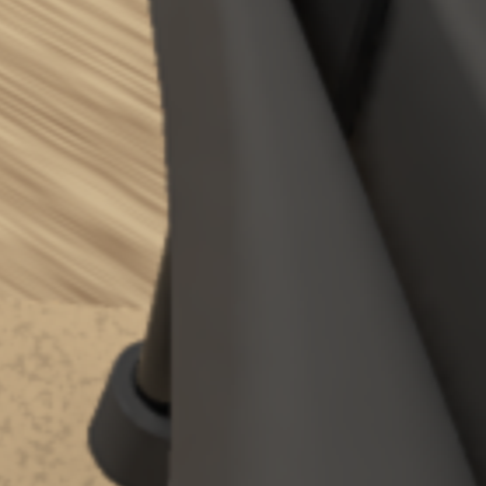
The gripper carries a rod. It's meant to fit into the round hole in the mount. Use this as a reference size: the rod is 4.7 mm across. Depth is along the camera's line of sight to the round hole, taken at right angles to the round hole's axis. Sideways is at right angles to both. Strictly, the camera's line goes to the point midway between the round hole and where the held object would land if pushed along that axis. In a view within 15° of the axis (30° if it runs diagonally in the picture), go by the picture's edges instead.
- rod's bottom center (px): (164, 378)
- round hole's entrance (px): (169, 385)
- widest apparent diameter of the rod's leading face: 58 px
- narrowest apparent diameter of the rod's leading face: 45 px
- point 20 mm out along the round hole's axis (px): (230, 243)
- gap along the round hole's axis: 2.7 mm
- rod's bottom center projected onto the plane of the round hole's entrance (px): (157, 396)

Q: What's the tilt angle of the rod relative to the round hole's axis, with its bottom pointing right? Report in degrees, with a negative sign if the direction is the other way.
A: 6

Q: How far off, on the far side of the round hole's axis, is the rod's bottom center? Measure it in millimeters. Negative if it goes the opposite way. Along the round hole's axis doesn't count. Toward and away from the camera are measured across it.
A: -1.6

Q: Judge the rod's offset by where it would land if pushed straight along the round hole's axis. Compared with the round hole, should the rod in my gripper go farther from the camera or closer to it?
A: It should go farther from the camera.
